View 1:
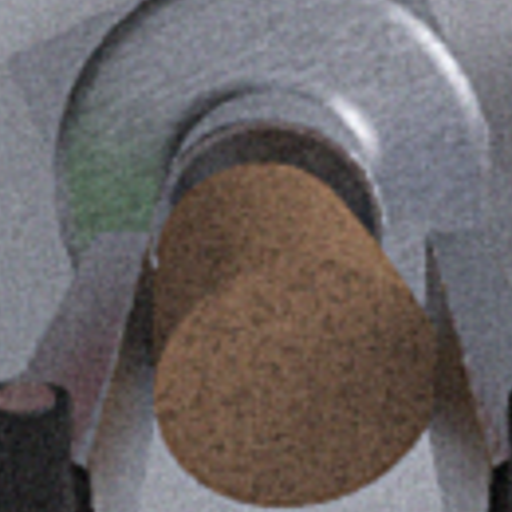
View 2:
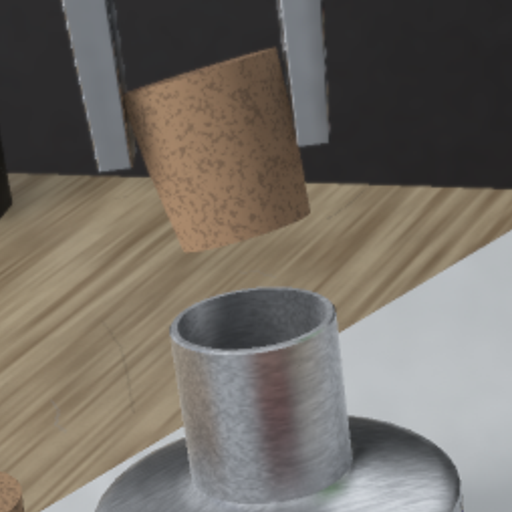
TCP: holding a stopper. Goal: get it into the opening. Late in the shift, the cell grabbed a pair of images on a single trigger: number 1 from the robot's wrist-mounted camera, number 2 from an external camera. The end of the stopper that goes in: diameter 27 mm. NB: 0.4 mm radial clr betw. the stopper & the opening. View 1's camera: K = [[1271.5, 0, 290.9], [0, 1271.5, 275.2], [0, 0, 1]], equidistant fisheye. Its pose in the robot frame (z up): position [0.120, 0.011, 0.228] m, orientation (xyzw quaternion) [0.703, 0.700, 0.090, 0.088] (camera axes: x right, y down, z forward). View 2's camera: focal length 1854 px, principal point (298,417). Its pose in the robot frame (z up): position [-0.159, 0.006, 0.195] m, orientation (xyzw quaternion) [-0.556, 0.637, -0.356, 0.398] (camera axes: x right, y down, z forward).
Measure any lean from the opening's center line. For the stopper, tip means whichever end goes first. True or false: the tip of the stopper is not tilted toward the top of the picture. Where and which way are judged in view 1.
False
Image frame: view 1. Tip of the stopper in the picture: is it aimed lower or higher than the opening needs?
higher
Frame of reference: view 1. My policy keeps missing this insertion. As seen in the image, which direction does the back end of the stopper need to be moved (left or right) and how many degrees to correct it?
Left, 10 degrees
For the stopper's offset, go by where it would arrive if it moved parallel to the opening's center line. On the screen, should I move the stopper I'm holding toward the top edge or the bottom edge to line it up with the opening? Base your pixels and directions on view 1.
bottom
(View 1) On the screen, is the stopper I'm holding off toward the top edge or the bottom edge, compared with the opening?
top
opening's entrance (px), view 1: (268,234)
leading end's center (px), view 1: (256,257)
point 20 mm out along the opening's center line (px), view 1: (266,272)
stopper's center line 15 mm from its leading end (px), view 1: (277,319)
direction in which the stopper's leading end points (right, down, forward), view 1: [-0.17, -0.45, 0.87]
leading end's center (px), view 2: (246,231)
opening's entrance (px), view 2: (252,318)
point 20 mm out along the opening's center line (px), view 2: (238,215)
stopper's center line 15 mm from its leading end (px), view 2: (222,150)
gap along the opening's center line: 17.1 mm
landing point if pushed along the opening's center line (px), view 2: (258,319)
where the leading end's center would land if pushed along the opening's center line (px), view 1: (259,226)
